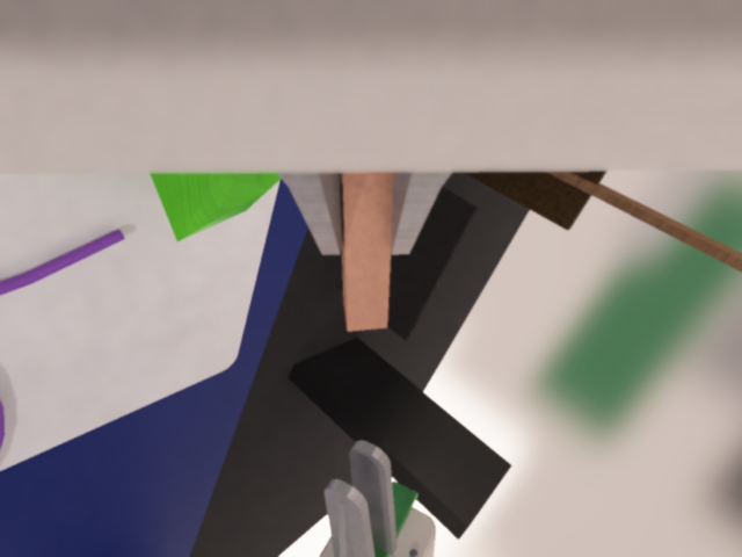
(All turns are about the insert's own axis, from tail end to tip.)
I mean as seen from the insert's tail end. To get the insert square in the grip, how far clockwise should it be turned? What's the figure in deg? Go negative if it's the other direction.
+7.2
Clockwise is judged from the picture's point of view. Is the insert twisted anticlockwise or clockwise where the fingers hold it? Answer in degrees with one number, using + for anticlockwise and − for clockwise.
+7.2
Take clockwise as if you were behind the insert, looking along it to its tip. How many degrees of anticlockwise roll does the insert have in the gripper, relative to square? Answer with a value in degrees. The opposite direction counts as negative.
+7.2
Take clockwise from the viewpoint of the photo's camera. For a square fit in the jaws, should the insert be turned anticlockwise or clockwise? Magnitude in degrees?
Clockwise, 7.2°
